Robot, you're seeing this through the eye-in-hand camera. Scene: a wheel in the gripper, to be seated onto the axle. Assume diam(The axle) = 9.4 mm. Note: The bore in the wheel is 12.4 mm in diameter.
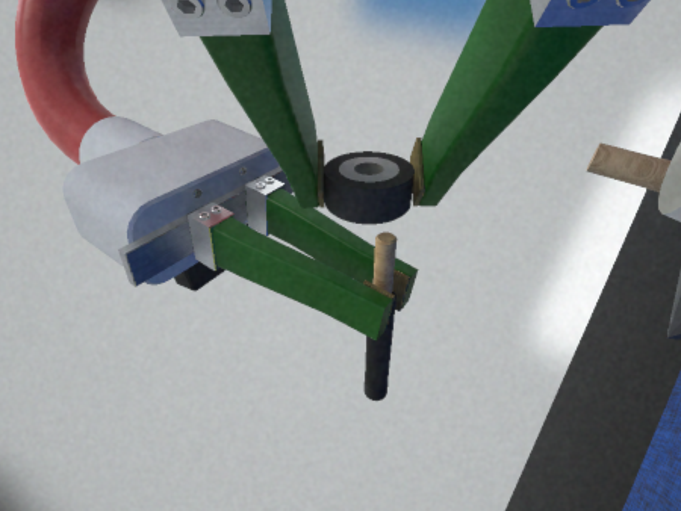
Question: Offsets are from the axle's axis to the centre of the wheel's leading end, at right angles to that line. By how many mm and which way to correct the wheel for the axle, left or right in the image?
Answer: 8.9 mm right
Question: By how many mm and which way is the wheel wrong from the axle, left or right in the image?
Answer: 8.9 mm left
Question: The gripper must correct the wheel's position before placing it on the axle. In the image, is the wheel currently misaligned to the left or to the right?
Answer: To the left
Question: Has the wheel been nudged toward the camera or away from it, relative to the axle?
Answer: Away from it
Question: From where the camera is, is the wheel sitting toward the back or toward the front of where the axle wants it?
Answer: back
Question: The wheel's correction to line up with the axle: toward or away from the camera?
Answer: Toward
